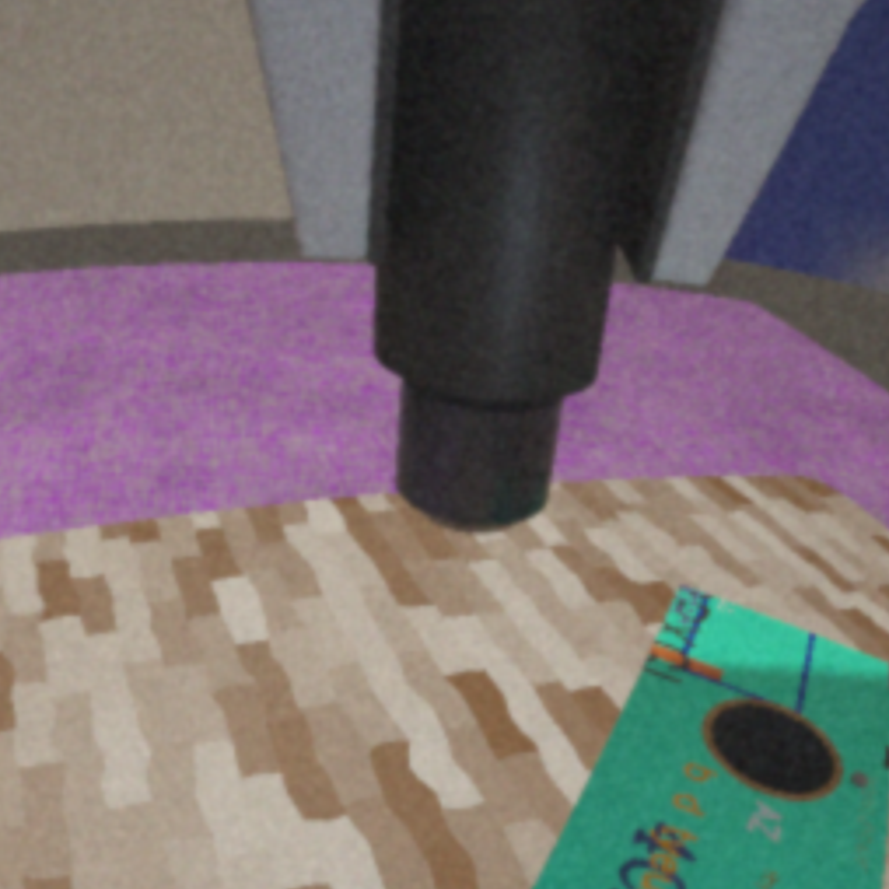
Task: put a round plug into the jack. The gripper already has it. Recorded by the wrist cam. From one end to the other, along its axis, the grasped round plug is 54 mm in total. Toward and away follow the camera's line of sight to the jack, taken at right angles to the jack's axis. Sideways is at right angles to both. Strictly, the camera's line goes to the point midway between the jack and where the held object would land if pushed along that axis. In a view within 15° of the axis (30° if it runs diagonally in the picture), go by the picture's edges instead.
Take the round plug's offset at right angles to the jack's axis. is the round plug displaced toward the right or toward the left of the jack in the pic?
toward the left
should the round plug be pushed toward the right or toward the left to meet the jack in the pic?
toward the right
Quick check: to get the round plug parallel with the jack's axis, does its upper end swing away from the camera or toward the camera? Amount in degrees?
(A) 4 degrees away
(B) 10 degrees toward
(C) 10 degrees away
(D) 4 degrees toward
A
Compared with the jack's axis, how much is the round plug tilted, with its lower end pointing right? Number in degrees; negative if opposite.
0
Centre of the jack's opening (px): [773, 747]
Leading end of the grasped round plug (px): [469, 505]
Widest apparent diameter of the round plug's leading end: 107 px
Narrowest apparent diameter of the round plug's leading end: 52 px
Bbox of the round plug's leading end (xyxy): [416, 480, 522, 533]
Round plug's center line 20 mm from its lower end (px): [492, 285]
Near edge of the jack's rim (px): [770, 789]
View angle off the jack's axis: 55 degrees
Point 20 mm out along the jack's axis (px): [842, 576]
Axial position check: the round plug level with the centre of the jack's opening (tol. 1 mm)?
No
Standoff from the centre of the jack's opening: 19 mm
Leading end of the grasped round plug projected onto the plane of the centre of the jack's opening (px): [443, 682]
